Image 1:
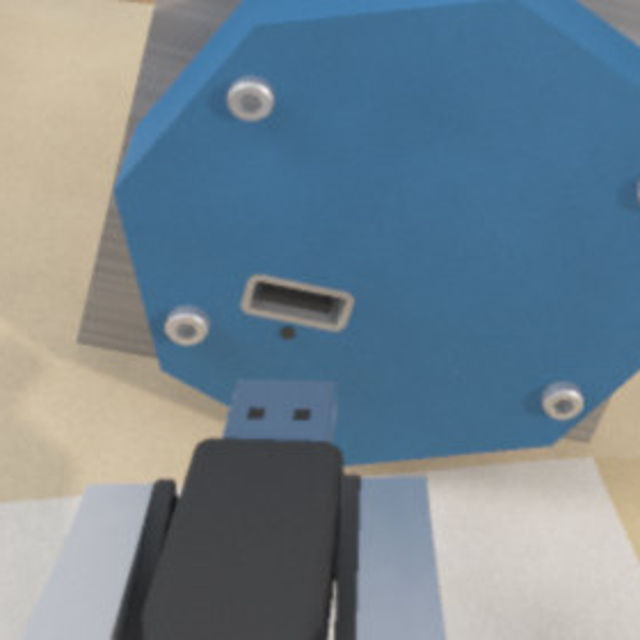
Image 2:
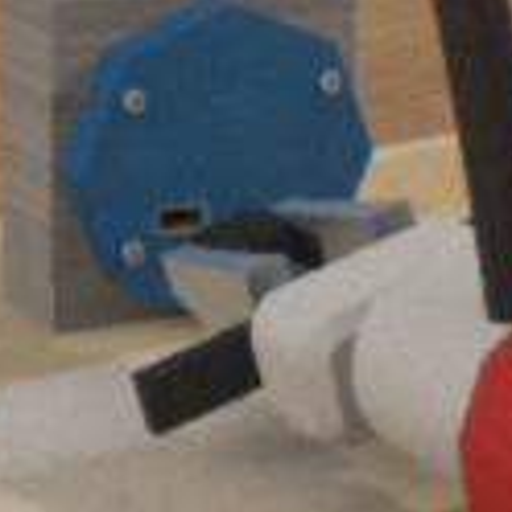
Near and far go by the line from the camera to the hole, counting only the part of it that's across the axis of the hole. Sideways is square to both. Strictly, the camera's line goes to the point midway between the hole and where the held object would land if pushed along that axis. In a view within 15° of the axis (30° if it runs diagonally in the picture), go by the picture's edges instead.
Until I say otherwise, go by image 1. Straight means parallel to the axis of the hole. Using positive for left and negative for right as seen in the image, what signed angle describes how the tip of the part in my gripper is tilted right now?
-5°
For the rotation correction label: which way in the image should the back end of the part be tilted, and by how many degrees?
Right, 5°
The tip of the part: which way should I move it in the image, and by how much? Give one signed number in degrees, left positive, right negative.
5°
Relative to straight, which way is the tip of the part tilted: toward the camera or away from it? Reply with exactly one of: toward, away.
away
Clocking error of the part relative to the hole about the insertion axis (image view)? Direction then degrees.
CCW 16 deg
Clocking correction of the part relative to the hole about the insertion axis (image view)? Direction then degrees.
CW 16 deg
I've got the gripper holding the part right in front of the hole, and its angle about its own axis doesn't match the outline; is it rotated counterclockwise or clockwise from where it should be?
It's rotated 16° counterclockwise from where it should be.
